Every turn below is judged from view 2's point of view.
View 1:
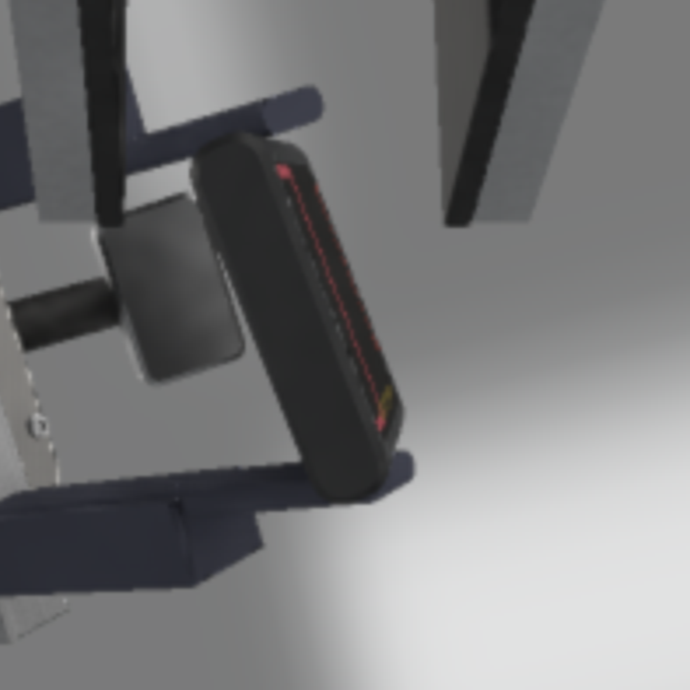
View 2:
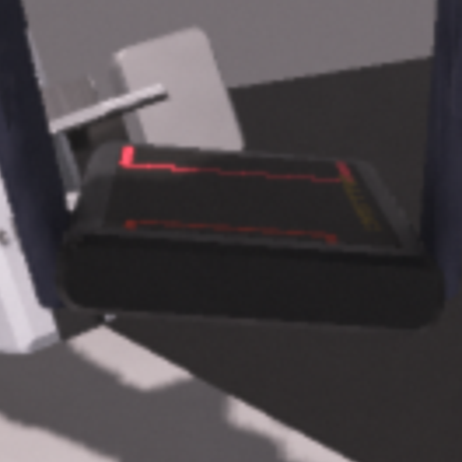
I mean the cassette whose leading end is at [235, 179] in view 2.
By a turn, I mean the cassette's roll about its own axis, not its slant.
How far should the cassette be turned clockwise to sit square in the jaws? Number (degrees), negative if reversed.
-7.1
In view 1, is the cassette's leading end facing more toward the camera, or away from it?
Toward
